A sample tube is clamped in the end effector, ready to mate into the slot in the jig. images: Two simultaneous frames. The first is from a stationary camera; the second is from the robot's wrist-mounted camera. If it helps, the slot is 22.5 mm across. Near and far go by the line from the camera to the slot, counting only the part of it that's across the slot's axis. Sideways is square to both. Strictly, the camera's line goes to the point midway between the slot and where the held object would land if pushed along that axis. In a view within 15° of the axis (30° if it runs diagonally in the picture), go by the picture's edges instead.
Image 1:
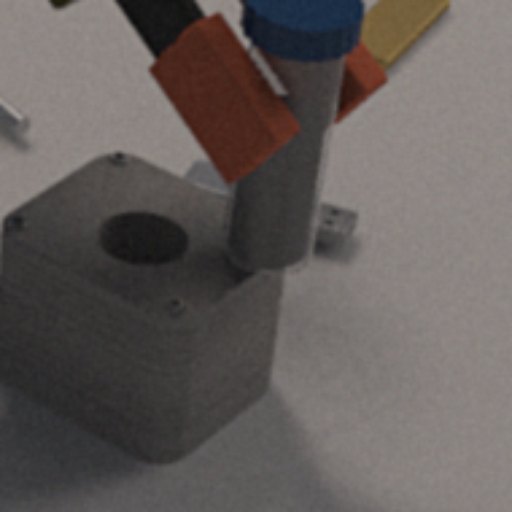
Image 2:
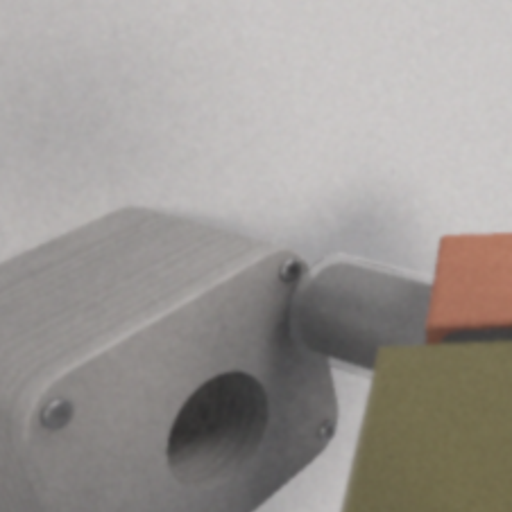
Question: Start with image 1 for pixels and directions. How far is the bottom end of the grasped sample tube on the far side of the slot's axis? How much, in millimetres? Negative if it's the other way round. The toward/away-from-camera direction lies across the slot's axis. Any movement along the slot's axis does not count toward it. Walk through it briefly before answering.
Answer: Image 1: tip at [265, 251], slot at [142, 238]
Image 2: tip at [326, 306], slot at [220, 430]
Let g be the gap along the axis, d the offset away from image 1's camera, and s the offset to the right in image 1
s ≈ 29.6 mm
In image 1 it looks -0.3 mm out along the axis: 0.82 g + 0.57 d - 0.02 s = -0.3
In image 2 it looks 6.6 mm out along the axis: 0.72 g - 0.69 d + 0.04 s = 6.6
Solving: g = 3.4 mm, d = -4.3 mm
=> -4.3
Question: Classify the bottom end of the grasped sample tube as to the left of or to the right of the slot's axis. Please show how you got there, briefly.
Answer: Tip at [265, 251], slot at [142, 238]
Gap along the axis ≈ 3.3 mm
Pushed straight in, it lands at [264, 262]
Its miss has a component of 123.4 px to the right
Scale that way ≈ 4.17 px/mm
Offset = 123.4 / 4.17 = 29.6 mm
=> Right
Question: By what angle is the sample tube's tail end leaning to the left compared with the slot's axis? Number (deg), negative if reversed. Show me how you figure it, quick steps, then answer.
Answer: Tip at [265, 251]
50 mm back along its center line: [293, 75]
If it were straight, that would be at [288, 73]
The difference has a component of 4.9 px to the right
At about 4.38 px/mm, that's 4.9 / 4.38 = 1.1 mm
Its tail end leans asin(1.1 / 50) = 1° that way, so its tip points to the left
=> -1
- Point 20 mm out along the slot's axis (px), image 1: [149, 169]
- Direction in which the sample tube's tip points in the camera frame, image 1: [-0.10, 0.83, 0.55]
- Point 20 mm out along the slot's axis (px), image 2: [299, 464]
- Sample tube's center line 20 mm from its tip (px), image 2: [406, 329]
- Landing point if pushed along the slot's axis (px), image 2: [314, 302]
